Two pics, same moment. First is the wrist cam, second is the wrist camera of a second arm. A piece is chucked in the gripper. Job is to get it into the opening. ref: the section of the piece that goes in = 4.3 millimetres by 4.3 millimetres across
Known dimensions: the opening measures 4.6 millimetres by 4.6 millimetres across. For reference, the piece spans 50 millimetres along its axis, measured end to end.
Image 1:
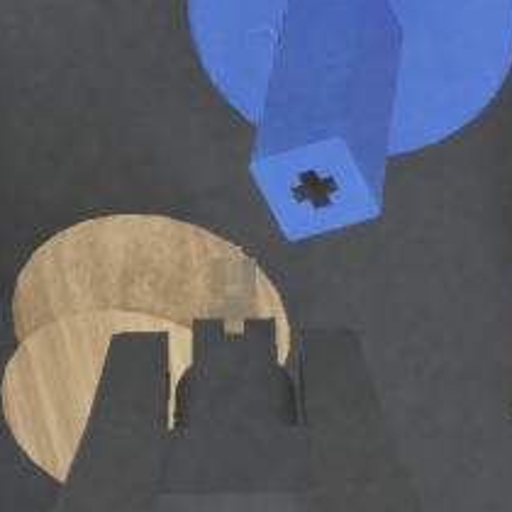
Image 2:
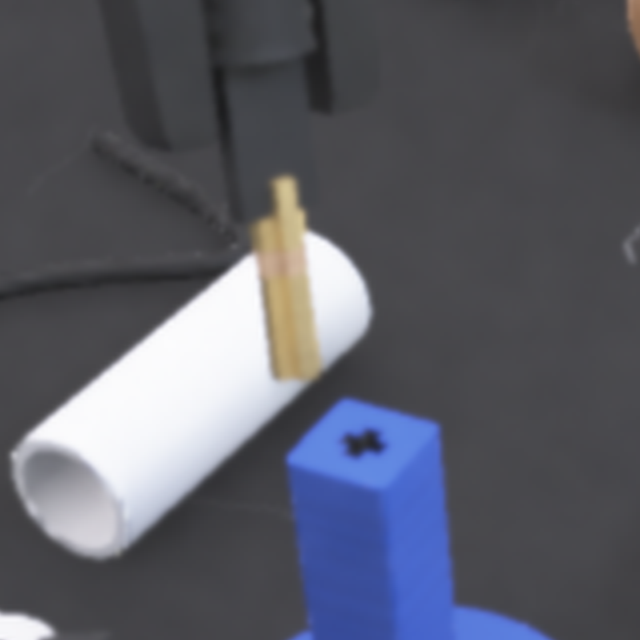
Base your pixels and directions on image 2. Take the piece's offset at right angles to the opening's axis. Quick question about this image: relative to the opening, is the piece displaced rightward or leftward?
It's displaced leftward.
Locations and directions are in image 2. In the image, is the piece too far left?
Yes
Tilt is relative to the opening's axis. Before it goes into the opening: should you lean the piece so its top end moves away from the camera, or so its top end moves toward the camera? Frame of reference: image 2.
toward
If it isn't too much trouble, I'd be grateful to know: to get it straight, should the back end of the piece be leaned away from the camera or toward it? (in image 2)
Toward
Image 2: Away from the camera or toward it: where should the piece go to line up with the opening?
Away from it
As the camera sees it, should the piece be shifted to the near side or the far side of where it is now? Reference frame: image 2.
the far side
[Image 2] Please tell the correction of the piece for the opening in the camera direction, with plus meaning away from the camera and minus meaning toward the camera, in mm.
+5 mm
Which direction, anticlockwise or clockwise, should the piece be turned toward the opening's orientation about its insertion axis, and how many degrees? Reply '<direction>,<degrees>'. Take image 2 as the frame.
anticlockwise,23
